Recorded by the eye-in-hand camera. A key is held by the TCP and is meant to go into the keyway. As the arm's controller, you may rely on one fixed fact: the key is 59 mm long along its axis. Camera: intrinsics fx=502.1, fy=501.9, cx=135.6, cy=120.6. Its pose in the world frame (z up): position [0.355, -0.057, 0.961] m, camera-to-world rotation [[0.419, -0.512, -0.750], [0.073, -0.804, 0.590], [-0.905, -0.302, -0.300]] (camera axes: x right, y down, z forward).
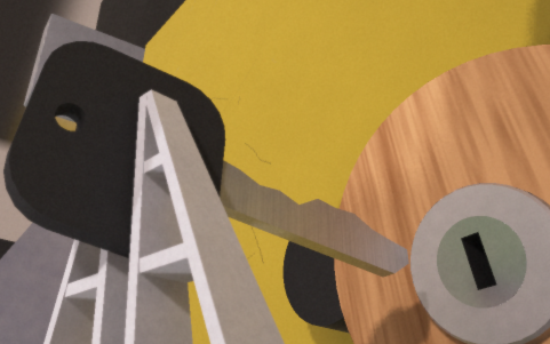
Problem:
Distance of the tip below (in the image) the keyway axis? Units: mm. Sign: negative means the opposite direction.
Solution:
2.9
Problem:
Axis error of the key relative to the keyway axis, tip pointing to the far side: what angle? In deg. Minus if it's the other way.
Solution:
-5
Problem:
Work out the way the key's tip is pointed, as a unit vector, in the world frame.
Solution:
[0.02, -0.11, -0.99]
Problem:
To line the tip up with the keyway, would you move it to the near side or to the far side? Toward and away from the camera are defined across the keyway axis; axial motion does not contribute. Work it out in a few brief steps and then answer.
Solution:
Tip at (402,258), keyway at (478,260)
Gap along the axis ≈ 8.6 mm
Pushed straight in, it lands at (443,270)
Its miss has a component of 31.3 px to the far side
Scale that way ≈ 6.47 px/mm
Offset = 31.3 / 6.47 = 4.8 mm
=> Near side
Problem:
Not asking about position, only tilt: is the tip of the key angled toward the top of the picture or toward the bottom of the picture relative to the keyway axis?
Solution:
Down
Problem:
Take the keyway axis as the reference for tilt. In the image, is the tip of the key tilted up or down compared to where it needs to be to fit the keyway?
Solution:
down
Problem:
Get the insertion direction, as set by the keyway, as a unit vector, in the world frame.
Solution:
[0.00, 0.00, -1.00]
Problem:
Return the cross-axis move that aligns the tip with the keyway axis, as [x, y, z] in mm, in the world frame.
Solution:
[5.7, -0.2, 0.0]
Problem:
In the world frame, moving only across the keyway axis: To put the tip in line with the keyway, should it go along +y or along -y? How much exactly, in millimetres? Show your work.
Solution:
Move toward the bottom of the picture ≈ -2.9 mm, along [-0.54, -0.84, 0.00]
Move to the far side ≈ -4.8 mm, along [-0.84, 0.54, 0.00]
y: -2.9 × -0.84 + -4.8 × 0.54 = -0.2 mm
=> -y, 0.2 mm
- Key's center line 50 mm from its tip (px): (93,133)
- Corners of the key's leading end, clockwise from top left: (395,253), (407,249), (409,263), (397,267)
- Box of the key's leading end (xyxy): [395, 249, 409, 267]
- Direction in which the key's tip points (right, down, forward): [0.90, 0.38, 0.22]
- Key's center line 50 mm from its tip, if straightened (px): (88,165)
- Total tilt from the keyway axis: 6°
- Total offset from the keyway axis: 5.7 mm
